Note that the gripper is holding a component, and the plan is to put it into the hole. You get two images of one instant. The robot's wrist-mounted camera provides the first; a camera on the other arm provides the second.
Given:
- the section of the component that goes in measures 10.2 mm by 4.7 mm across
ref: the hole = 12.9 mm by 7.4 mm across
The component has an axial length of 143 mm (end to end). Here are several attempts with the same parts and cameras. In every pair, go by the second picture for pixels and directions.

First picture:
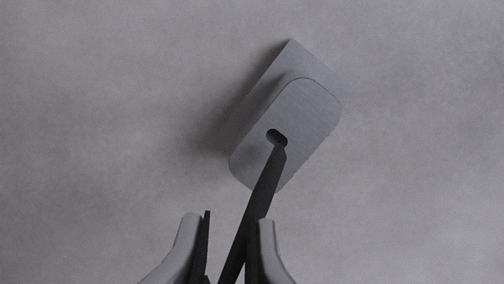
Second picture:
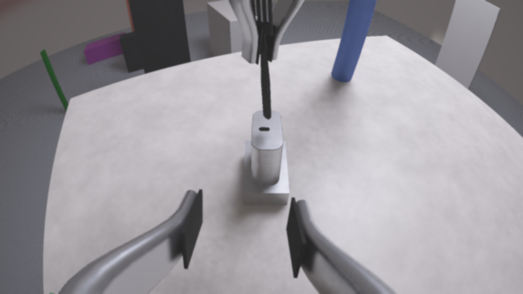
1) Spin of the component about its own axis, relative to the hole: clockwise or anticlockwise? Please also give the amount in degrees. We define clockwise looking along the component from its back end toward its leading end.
35.7° clockwise

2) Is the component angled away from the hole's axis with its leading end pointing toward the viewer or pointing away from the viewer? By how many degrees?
9.9° away

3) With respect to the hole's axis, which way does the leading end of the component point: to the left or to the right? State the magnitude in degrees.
3.3° right

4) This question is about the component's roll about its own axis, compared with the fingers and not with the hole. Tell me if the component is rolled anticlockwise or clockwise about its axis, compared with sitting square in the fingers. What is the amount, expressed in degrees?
22.9° anticlockwise
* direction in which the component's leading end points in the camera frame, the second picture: [0.05, 0.57, 0.82]

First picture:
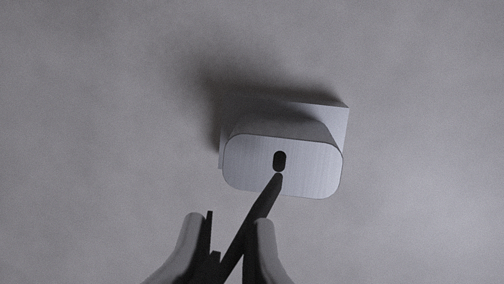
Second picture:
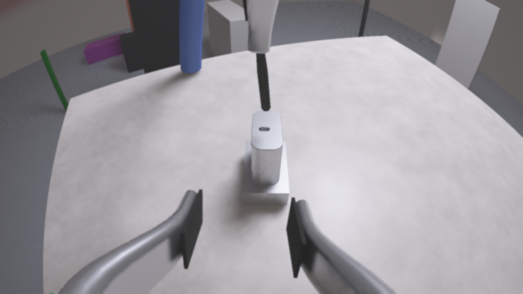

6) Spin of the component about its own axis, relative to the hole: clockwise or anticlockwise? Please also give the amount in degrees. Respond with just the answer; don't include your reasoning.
0.0°

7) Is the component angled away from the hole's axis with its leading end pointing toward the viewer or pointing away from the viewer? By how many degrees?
9.0° away

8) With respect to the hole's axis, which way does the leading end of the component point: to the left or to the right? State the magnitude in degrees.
5.1° right

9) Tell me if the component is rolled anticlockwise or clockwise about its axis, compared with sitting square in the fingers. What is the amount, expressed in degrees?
1.0° clockwise
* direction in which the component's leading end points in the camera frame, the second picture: [0.08, 0.58, 0.81]

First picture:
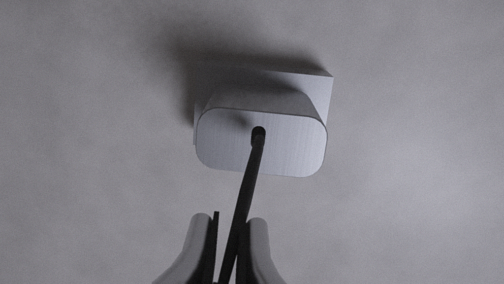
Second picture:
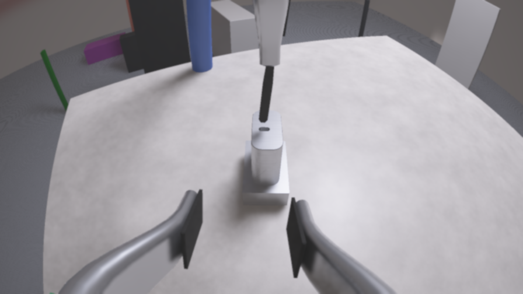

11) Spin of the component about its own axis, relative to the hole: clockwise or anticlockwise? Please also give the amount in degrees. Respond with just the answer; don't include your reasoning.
0.0°

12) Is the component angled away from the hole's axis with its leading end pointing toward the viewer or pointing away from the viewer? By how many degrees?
5.2° away

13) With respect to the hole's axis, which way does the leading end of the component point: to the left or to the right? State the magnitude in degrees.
4.3° left

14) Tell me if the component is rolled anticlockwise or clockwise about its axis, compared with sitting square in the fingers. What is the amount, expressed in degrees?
0.3° anticlockwise
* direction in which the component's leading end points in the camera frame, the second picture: [-0.09, 0.63, 0.77]
